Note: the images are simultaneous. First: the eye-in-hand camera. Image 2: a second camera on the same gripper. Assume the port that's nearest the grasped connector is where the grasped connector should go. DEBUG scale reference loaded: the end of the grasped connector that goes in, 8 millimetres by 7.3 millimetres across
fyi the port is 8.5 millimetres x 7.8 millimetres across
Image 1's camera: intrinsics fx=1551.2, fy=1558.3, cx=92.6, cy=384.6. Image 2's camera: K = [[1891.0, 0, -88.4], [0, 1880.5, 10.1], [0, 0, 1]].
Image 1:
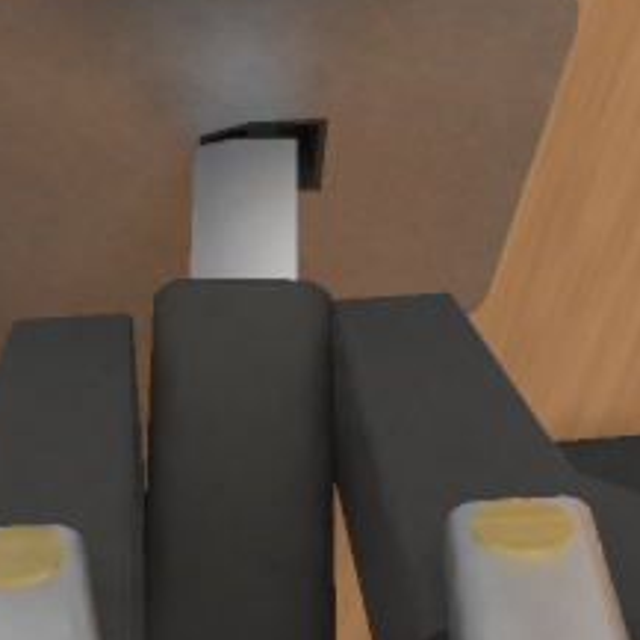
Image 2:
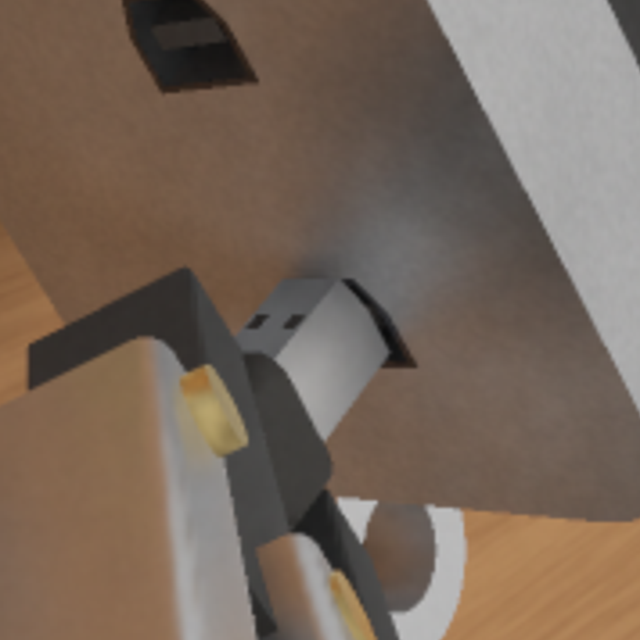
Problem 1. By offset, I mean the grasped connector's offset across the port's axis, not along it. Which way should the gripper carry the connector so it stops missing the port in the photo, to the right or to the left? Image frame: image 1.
It should carry it to the right.
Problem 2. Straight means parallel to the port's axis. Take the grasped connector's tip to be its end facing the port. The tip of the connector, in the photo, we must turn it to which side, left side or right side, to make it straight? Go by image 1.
left
